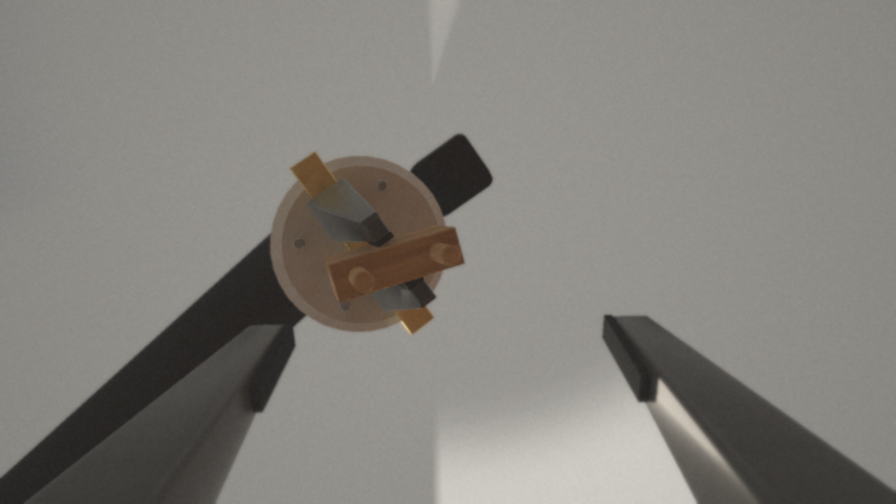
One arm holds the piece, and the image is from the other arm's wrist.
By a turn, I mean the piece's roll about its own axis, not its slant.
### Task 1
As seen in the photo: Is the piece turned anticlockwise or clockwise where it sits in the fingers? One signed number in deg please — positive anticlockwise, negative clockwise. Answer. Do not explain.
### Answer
-20
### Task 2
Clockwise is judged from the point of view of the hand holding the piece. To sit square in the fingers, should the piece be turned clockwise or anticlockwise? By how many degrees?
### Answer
Clockwise, 20 degrees
